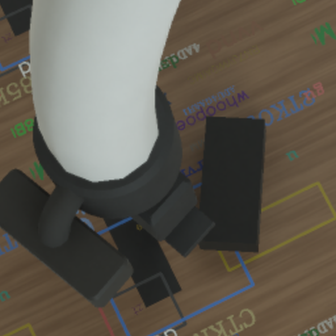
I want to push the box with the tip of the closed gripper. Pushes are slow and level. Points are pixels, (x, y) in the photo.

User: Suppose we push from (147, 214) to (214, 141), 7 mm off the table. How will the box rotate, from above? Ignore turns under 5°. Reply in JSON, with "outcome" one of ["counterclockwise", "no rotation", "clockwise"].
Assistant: {"outcome": "clockwise"}
